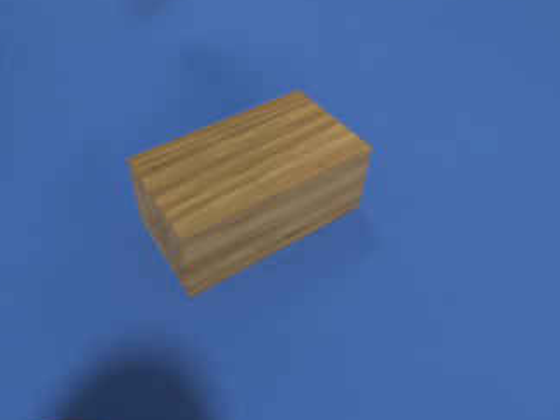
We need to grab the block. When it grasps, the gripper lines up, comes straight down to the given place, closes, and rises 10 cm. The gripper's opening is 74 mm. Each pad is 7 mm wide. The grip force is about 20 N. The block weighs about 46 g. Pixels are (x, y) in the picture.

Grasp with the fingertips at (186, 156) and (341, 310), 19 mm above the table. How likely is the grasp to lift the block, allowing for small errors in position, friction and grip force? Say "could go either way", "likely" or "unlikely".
could go either way
